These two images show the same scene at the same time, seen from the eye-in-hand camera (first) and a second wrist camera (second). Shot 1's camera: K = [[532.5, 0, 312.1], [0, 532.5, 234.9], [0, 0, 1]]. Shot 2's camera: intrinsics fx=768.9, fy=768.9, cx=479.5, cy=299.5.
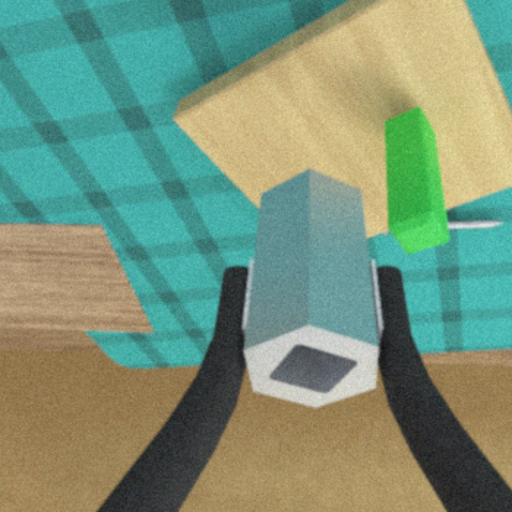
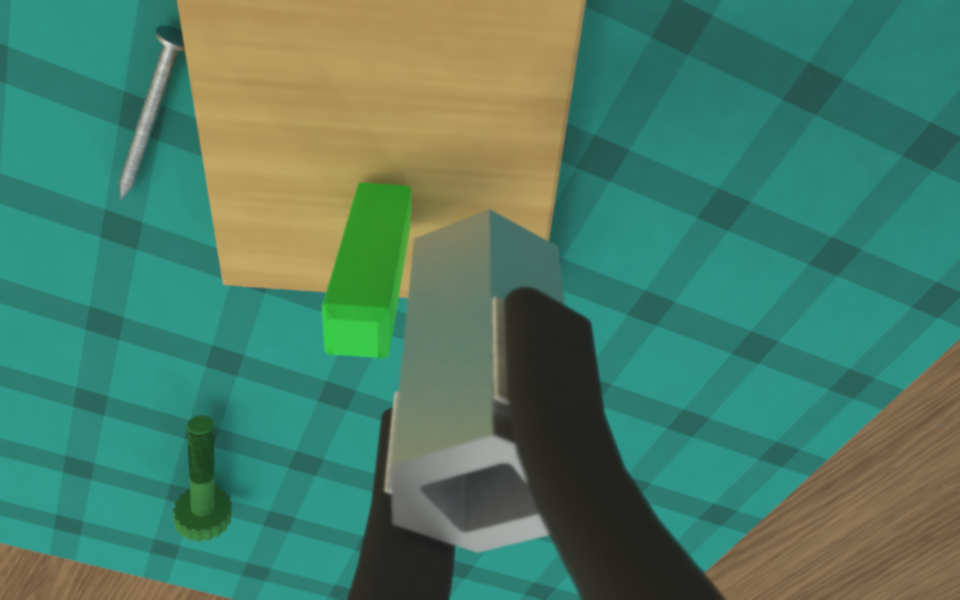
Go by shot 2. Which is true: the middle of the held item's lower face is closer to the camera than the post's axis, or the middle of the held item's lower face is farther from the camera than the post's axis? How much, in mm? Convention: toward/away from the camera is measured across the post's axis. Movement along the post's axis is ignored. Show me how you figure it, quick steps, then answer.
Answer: Shot 2: leading end at [483, 272], post at [354, 338]
Shot 1: leading end at [312, 212], post at [419, 239]
Let g be the gap along the axis, d the offset away from shot 2's camera, and s the offset to the right in shot 2
s ≈ 21.5 mm
In shot 2 it looks -15.9 mm out along the axis: 0.66 g + 0.74 d - 0.08 s = -15.9
In shot 1 it looks -8.8 mm out along the axis: 0.75 g - 0.19 d - 0.64 s = -8.8
Solving: g = 1.4 mm, d = -20.4 mm
So: 20.4 mm closer
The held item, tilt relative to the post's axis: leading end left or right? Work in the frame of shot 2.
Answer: left
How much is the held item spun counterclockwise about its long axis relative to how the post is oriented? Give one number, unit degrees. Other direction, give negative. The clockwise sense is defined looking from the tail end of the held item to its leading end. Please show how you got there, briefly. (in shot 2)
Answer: Across its leading end, its midline runs from [417, 296] to [553, 246]
Matched to the post, that would run from [407, 268] to [557, 276]
So it's rolled about 30° counterclockwise
So: 30
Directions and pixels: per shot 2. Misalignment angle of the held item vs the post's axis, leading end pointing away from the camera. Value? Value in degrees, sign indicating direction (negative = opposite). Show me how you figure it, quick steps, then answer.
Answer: If it were straight, the held item would be seen about 36° from end-on
It's seen about 41° from end-on
Its tail end leans 41 - 36 = 5° farther from the camera, so its leading end points closer to the camera
So: -5
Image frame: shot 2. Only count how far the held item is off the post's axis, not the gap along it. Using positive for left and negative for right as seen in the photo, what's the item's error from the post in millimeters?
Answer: -21.5 mm
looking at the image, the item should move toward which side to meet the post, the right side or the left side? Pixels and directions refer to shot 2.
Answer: the left side
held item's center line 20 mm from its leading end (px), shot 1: [312, 271]
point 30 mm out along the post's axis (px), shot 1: [428, 337]
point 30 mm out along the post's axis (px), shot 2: [327, 460]
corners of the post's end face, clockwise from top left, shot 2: [325, 315], [382, 318], [382, 360], [328, 356]
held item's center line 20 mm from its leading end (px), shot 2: [483, 357]
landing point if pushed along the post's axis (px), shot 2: [483, 267]
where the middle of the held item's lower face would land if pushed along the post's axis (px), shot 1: [313, 208]
